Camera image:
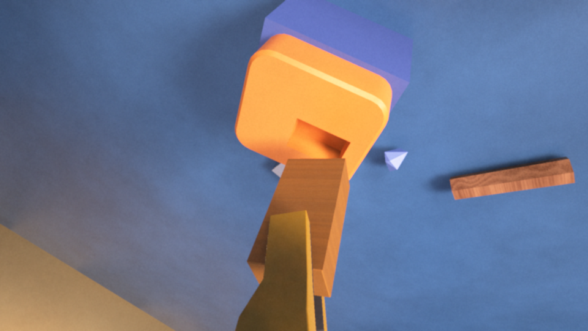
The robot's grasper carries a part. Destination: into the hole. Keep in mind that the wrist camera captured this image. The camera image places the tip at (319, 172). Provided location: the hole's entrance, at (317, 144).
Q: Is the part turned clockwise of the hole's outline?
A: No.
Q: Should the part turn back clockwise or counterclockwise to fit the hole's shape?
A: clockwise
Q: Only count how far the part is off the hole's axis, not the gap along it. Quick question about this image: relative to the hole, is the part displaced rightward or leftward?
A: It's displaced rightward.
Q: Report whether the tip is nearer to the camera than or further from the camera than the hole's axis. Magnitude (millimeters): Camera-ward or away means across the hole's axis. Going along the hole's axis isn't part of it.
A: Further, 0.3 mm
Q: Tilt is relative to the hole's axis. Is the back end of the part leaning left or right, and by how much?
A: Right, 3°
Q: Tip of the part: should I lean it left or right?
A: Right.
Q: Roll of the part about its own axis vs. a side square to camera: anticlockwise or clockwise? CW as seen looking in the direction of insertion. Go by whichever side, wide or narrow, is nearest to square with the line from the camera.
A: Anticlockwise
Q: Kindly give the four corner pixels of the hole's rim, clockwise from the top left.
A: (297, 118), (350, 142), (335, 168), (286, 145)
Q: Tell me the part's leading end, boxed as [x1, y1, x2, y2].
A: [288, 157, 349, 185]
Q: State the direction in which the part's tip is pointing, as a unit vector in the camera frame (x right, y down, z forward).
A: [0.25, -0.66, 0.71]
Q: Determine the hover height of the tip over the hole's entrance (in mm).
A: 19.1 mm
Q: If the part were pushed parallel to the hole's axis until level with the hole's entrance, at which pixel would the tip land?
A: (327, 148)
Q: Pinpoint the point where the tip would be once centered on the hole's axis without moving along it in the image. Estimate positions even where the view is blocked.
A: (307, 167)
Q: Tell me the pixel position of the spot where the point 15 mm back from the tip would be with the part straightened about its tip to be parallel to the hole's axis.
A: (311, 193)
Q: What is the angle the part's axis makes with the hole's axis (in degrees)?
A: 3 deg
